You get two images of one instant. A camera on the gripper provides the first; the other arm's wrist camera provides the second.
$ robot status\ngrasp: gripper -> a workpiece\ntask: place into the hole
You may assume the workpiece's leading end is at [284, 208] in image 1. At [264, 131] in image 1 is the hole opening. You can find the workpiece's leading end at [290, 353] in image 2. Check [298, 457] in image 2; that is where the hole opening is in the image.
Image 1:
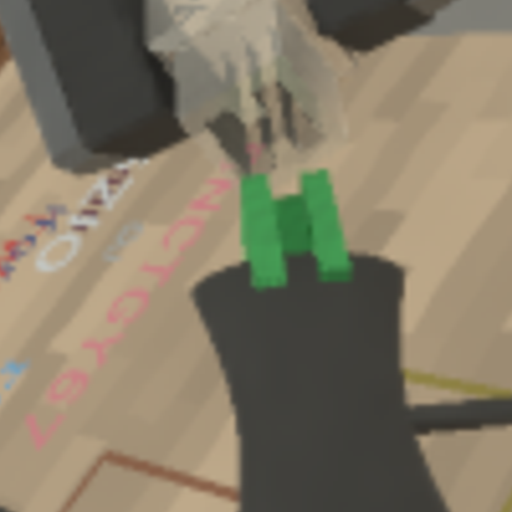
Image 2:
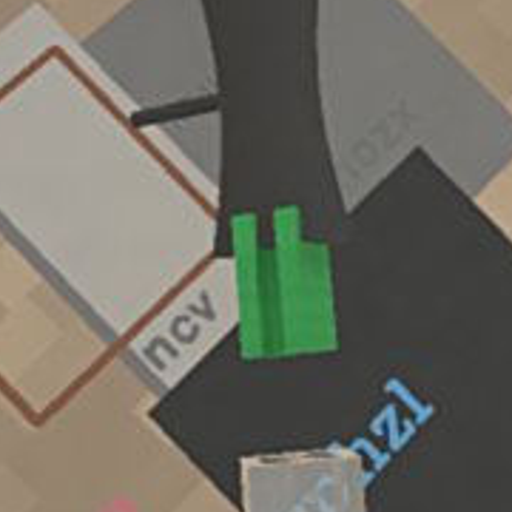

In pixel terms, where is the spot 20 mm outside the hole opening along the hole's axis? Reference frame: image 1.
[287, 287]
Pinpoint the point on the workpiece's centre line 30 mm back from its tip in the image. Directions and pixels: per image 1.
[338, 502]
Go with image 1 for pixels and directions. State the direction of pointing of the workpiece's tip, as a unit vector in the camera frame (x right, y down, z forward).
[-0.16, -0.38, 0.91]
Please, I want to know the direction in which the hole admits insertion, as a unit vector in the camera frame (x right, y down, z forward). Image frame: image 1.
[-0.14, -0.37, 0.92]
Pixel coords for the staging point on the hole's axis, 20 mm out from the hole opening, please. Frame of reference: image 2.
[281, 220]
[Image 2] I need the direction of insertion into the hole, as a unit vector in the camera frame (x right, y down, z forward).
[0.08, 0.97, -0.22]
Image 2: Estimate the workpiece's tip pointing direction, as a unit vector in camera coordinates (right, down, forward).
[0.10, 0.97, -0.23]
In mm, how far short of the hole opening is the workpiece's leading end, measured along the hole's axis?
8.5 mm
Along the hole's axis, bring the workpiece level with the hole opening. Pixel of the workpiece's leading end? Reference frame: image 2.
[297, 455]
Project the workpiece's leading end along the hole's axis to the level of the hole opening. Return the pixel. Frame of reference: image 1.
[275, 146]
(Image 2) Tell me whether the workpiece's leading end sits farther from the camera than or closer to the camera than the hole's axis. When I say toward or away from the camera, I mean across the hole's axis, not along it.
Farther
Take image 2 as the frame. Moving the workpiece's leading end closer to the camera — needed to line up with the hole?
Yes
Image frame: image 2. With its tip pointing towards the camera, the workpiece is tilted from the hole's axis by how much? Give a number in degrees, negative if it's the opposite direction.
1
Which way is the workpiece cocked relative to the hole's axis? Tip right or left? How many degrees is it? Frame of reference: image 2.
Right, 1°
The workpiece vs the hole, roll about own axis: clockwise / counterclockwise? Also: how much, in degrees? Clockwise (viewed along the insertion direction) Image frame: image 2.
Clockwise, 33°
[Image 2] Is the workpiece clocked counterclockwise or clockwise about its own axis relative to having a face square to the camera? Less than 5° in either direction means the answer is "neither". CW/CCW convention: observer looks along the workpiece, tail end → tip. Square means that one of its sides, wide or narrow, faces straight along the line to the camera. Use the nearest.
Clockwise
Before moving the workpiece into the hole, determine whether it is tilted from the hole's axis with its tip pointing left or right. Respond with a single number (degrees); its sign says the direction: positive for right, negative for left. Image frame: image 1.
-1
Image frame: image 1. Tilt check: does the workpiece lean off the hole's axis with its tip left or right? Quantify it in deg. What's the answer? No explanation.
Left, 1°
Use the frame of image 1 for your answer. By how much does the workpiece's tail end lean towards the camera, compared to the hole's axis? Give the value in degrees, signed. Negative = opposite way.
-1
